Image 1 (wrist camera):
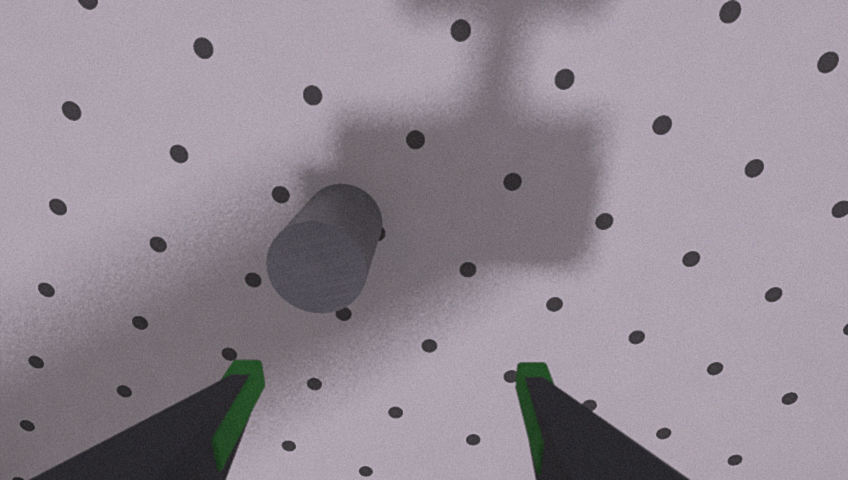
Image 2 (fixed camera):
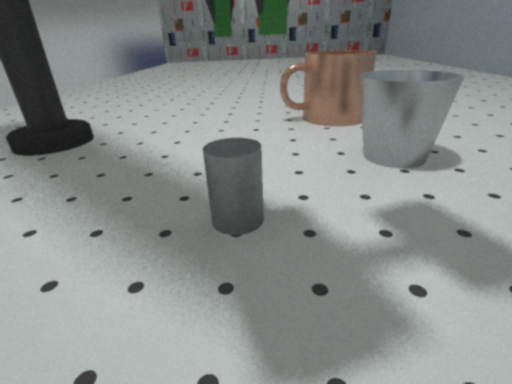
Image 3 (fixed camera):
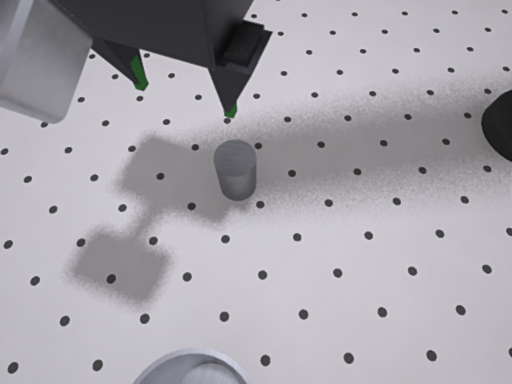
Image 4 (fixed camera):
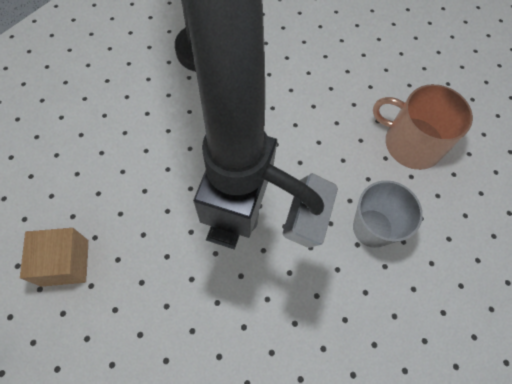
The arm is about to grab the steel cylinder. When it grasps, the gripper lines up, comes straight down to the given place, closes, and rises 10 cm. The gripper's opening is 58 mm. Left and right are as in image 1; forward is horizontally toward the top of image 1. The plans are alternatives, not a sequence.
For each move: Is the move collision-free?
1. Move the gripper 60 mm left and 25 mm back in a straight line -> Yes.
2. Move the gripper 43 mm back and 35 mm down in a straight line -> Yes.
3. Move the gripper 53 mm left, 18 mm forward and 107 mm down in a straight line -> No.
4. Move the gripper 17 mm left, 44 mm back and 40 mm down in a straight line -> Yes.
